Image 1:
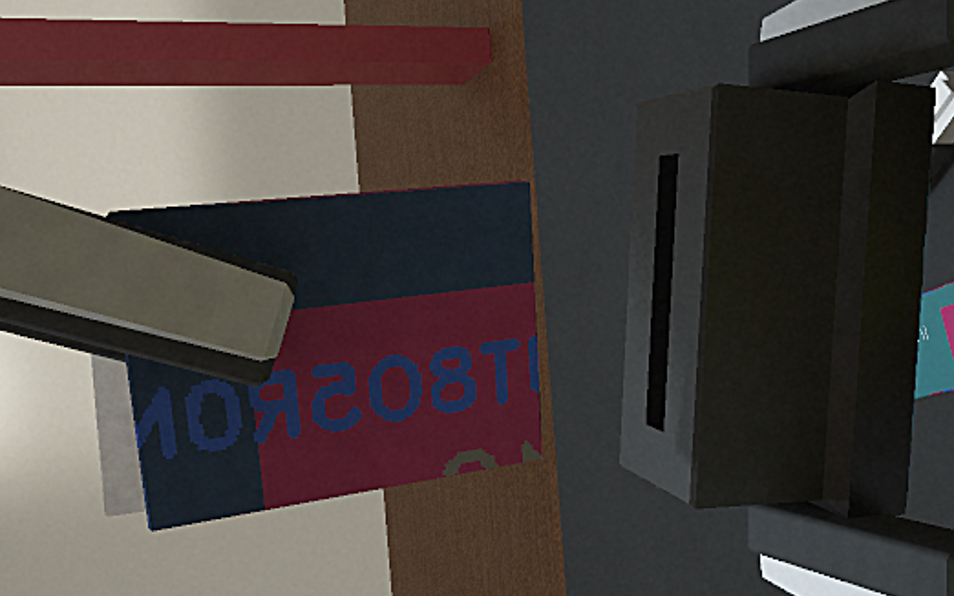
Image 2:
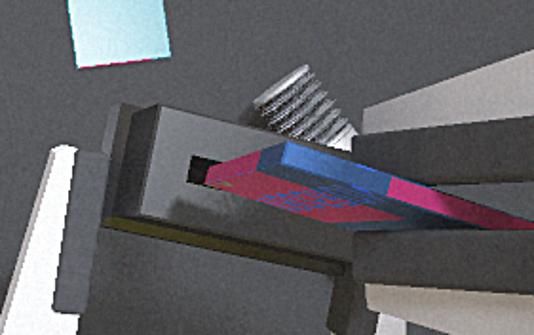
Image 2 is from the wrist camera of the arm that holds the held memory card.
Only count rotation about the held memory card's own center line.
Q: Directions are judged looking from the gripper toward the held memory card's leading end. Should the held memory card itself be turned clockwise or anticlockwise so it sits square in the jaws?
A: Anticlockwise
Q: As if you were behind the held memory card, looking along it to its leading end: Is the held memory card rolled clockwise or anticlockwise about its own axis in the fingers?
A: Clockwise
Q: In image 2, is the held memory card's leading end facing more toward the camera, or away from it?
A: Away
